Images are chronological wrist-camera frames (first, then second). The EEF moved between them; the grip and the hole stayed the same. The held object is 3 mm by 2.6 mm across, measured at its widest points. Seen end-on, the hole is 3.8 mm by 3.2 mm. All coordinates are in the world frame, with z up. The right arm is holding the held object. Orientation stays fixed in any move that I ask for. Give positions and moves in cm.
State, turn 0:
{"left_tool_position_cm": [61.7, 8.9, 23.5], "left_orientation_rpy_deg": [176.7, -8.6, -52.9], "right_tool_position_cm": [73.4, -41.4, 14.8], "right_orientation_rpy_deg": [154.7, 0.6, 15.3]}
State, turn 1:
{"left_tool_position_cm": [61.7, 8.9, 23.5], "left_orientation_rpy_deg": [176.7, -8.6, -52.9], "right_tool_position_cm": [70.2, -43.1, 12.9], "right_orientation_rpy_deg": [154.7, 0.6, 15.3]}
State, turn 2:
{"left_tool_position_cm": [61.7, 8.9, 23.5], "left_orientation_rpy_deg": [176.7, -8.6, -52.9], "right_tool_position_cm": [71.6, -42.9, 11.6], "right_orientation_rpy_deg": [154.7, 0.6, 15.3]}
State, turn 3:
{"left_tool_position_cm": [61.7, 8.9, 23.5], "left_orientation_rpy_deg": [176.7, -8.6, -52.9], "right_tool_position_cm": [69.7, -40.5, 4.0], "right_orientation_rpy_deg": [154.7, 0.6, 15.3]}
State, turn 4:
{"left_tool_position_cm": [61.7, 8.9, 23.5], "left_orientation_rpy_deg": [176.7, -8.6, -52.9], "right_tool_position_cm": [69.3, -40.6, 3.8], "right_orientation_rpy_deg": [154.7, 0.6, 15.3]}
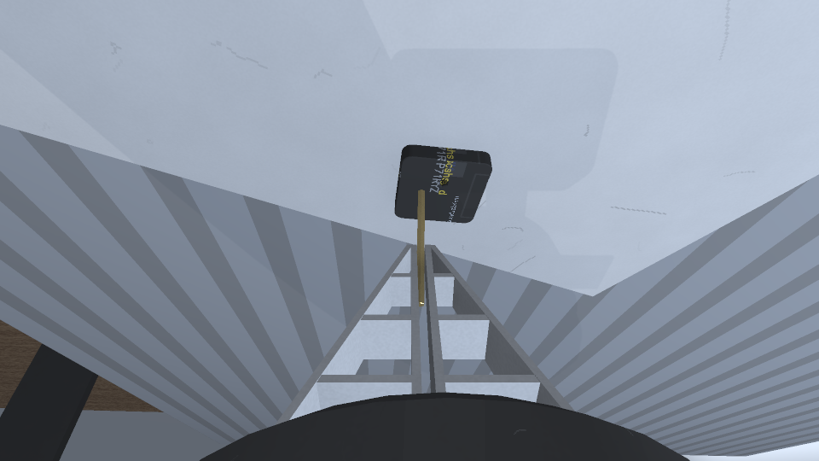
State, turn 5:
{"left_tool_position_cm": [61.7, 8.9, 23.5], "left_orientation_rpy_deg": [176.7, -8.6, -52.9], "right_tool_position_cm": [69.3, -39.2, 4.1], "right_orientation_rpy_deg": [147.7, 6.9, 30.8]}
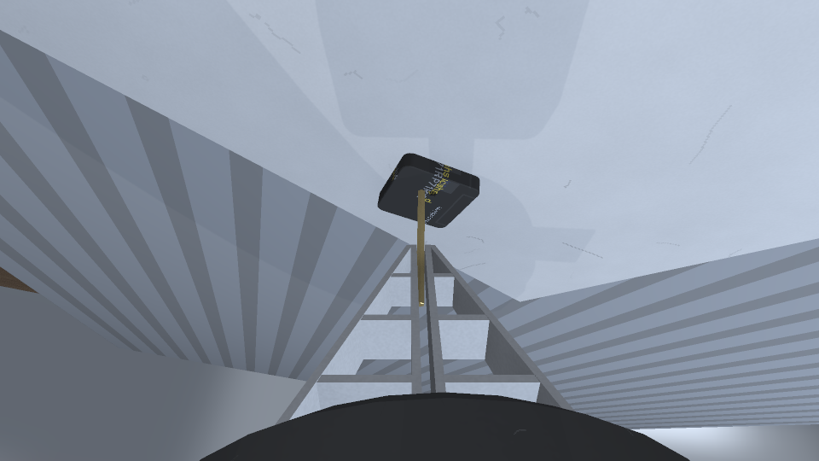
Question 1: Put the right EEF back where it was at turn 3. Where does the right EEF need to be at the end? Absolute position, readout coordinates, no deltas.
[69.7, -40.5, 4.0]
